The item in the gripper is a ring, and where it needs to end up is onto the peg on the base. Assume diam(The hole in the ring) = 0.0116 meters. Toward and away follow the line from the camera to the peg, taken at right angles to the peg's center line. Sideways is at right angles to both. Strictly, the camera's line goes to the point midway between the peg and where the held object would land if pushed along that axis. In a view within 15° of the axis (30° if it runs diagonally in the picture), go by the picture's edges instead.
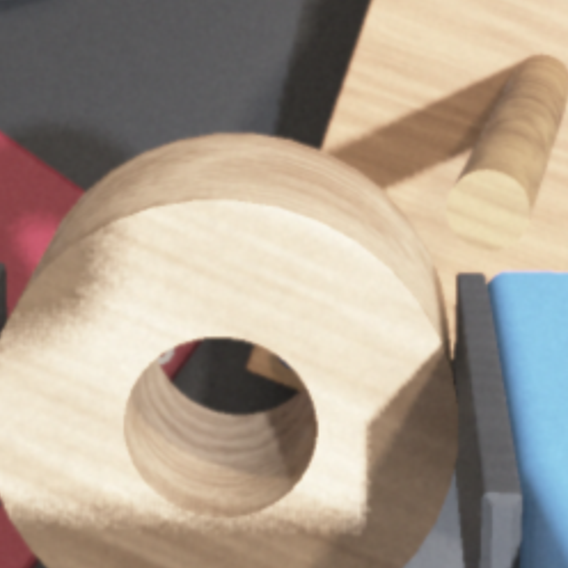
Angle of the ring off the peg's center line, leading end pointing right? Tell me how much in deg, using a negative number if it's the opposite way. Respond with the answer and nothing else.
-10
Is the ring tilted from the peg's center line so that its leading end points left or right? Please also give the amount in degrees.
Left, 10°
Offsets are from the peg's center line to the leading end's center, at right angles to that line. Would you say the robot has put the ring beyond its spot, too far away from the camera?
Yes
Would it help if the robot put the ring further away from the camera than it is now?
No
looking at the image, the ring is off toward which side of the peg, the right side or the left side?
the left side
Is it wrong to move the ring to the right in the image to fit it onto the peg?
No
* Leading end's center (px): [238, 335]
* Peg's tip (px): [488, 210]
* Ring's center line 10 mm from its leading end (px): [226, 395]
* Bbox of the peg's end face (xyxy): [446, 170, 529, 251]
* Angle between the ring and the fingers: 1°
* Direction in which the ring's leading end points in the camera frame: [0.03, -0.21, 0.98]
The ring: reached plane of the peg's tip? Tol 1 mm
No
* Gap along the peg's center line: 3.69 cm
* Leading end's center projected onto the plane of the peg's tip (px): [338, 204]
